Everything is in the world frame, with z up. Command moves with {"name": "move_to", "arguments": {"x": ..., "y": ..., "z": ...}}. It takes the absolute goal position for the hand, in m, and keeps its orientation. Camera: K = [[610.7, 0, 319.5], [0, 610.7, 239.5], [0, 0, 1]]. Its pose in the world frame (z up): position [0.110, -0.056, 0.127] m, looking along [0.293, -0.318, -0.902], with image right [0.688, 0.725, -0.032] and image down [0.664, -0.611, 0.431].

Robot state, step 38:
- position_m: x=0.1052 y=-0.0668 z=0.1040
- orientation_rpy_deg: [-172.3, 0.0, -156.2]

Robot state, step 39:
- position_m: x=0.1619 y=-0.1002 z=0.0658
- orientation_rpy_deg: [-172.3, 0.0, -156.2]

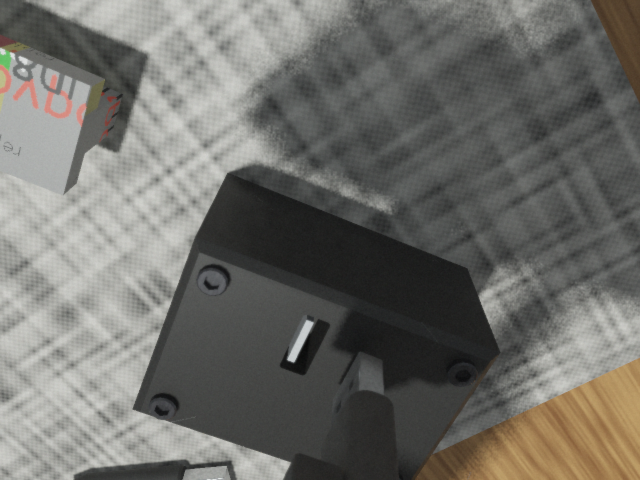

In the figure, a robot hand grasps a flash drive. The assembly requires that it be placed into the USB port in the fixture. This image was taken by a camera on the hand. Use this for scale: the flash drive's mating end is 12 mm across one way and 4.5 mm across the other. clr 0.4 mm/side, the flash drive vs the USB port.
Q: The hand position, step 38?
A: x=0.1052 y=-0.0668 z=0.1040
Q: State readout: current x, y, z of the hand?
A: x=0.1619 y=-0.1002 z=0.0658
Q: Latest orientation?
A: [-172.3, 0.0, -156.2]
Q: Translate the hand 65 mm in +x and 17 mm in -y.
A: {"name": "move_to", "arguments": {"x": 0.2269, "y": -0.1172, "z": 0.0658}}
